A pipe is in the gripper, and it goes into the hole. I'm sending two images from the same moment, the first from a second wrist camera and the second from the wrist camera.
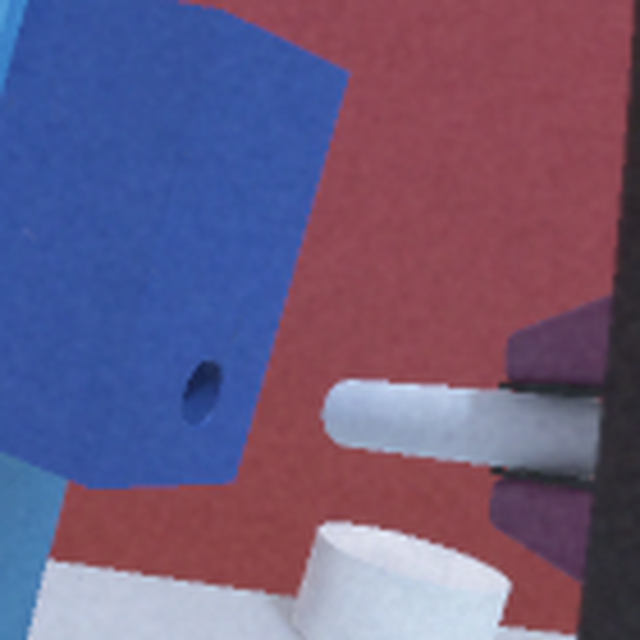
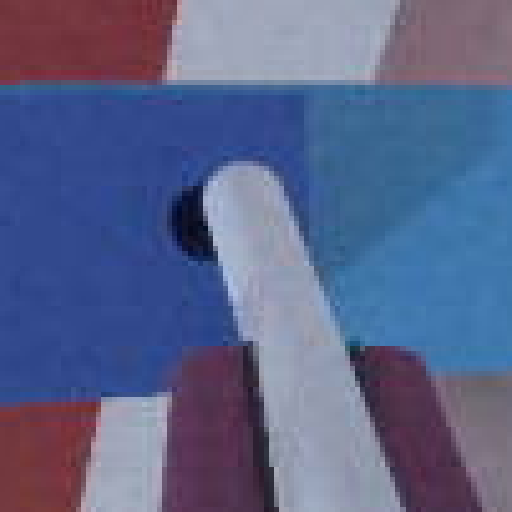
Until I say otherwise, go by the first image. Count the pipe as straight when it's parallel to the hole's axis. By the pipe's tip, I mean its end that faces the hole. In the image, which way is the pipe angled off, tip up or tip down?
Tip down

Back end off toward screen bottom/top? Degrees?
Toward screen top, 8°

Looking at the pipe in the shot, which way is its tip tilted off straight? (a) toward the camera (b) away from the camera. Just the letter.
b

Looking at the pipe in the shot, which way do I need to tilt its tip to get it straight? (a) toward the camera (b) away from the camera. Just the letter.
a

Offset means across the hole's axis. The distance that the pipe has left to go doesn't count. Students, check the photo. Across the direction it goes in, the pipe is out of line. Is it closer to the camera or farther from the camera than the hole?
Farther

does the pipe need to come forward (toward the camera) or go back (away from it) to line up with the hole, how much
forward, 1.7 mm

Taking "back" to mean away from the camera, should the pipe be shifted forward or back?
forward

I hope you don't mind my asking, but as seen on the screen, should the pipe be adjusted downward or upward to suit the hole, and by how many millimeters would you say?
Downward, 2.9 mm

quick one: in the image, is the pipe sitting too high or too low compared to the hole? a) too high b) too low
a
